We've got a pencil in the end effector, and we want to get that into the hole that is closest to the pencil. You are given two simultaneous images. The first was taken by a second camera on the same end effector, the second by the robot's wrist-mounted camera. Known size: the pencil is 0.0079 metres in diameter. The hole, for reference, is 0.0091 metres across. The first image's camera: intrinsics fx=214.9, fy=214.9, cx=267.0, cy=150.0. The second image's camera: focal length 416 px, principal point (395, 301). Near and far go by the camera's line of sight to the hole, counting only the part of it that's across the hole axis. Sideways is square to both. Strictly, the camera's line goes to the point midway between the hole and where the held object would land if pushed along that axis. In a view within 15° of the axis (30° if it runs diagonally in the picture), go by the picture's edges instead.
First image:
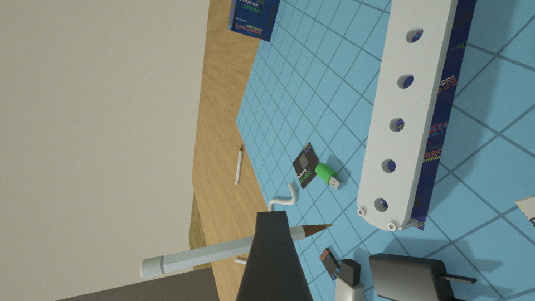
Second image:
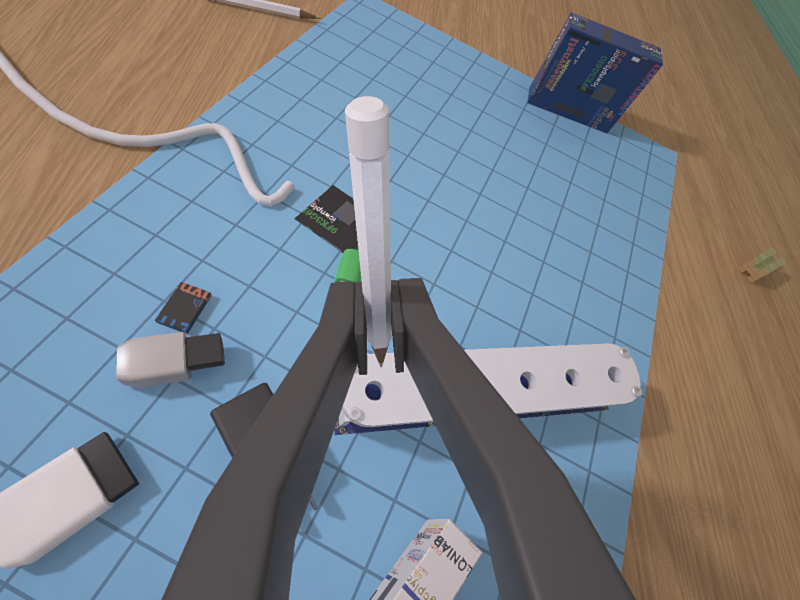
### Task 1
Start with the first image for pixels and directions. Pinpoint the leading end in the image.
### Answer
(332, 224)
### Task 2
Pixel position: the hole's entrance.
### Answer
(380, 205)
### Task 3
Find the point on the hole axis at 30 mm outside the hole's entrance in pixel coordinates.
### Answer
(352, 211)
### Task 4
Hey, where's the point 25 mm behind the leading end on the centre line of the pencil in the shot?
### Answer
(289, 234)
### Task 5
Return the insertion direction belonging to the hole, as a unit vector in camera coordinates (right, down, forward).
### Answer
[0.84, 0.01, 0.54]
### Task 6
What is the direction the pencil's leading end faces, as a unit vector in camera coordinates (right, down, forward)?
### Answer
[0.96, -0.13, 0.24]
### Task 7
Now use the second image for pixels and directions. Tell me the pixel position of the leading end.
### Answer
(381, 366)
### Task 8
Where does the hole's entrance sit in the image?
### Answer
(374, 390)
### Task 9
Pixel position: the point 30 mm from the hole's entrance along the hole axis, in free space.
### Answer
(389, 376)
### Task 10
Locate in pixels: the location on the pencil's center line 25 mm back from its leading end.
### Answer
(379, 327)
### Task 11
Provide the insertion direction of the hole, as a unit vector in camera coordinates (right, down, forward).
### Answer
[-0.23, 0.37, 0.90]
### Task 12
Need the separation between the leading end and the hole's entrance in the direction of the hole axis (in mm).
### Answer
44 mm
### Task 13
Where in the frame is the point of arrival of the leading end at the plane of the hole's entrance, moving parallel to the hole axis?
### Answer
(361, 389)
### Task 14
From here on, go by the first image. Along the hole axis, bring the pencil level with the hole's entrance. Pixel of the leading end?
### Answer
(377, 213)
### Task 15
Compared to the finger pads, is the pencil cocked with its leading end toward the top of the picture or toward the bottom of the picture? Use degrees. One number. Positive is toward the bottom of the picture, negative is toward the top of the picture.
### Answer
0
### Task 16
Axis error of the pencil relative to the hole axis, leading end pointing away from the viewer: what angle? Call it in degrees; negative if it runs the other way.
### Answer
-20
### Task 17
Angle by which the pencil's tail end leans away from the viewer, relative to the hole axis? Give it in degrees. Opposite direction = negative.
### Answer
20
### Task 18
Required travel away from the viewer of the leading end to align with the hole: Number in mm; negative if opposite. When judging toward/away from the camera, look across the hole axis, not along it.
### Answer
-4
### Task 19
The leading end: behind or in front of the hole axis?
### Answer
Behind
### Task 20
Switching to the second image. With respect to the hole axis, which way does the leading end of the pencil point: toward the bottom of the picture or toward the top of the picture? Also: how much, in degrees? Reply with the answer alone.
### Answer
Down, 15°
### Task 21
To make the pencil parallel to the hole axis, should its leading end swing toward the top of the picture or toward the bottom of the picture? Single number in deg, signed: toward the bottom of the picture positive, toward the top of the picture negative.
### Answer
-15
